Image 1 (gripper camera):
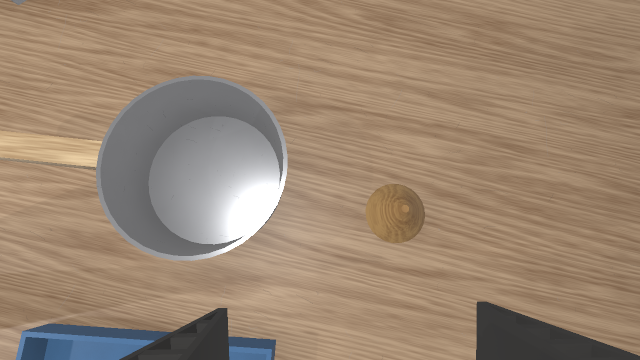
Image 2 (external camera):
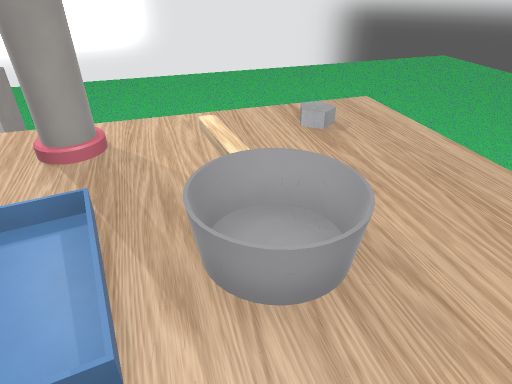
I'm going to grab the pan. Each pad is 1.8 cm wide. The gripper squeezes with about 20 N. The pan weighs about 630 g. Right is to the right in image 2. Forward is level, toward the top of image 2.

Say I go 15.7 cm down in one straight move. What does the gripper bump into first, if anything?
Nothing
